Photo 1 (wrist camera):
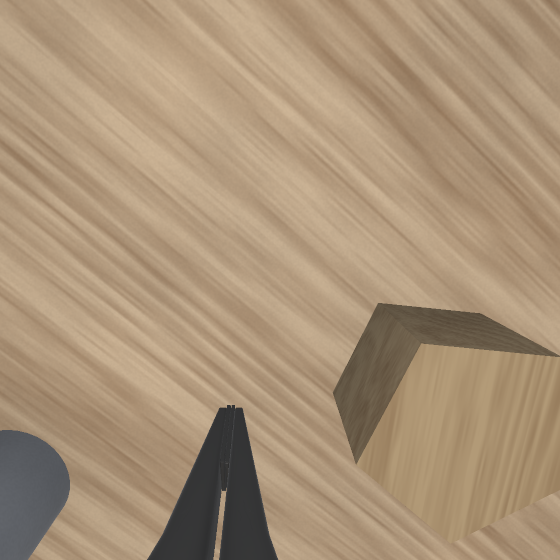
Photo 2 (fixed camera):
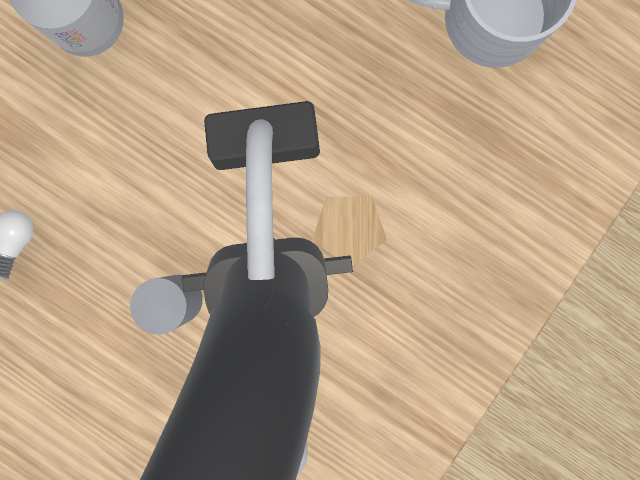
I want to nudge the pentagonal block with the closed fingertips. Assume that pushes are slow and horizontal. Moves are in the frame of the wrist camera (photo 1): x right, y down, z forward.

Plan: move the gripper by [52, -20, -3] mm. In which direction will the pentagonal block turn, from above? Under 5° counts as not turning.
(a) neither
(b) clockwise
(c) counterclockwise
b

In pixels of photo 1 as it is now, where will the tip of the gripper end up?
[431, 345]
